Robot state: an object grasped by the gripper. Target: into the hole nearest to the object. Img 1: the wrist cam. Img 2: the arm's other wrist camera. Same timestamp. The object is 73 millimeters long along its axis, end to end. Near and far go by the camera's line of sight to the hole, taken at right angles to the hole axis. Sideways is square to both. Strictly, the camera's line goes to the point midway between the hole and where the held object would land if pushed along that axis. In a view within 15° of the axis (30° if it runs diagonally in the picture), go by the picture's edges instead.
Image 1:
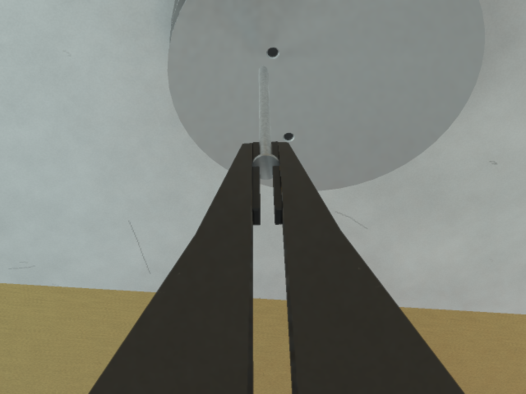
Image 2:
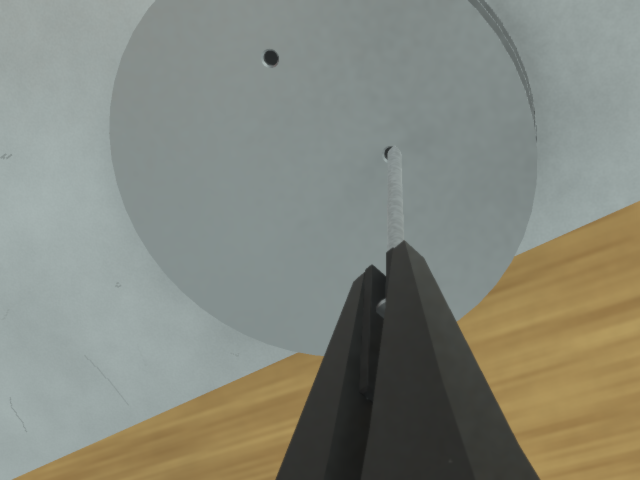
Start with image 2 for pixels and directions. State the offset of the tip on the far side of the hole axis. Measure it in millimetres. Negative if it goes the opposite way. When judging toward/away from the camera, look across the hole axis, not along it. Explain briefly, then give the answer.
Image 2: tip at [394, 146], hole at [391, 154]
Image 1: tip at [263, 65], hole at [272, 53]
Let g be the gap along the axis, d the offset away from image 2's camera, and s the offset to the right in image 2
s ≈ -0.4 mm
In image 2 it looks -2.3 mm out along the axis: 0.34 g + 0.94 d = -2.3
In image 1 it looks 3.8 mm out along the axis: 0.51 g - 0.2 d - 0.83 s = 3.8
Solving: g = 5.1 mm, d = -4.3 mm
Final answer: -4.3
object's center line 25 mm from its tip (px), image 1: [263, 93]
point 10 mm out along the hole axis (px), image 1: [275, 67]
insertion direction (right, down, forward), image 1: [-0.06, -0.69, 0.72]
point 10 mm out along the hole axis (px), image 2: [384, 167]
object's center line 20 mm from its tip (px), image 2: [394, 180]
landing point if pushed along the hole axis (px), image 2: [397, 140]
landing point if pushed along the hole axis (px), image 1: [262, 58]
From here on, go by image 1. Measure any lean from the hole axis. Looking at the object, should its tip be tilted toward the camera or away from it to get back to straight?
toward
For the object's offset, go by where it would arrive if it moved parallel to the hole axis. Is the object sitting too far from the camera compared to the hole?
Yes
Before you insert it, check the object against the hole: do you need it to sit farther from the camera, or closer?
Closer
